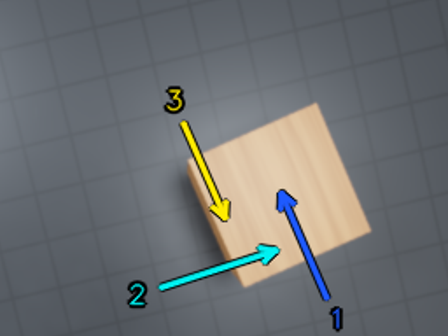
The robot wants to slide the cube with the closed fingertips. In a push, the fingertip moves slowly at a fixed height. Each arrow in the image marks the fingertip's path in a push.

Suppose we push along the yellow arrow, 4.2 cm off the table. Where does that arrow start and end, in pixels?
From (183, 123) to (225, 217)

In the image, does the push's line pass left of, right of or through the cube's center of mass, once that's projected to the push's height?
Left of it

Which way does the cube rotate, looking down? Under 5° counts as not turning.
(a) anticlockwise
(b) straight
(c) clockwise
a
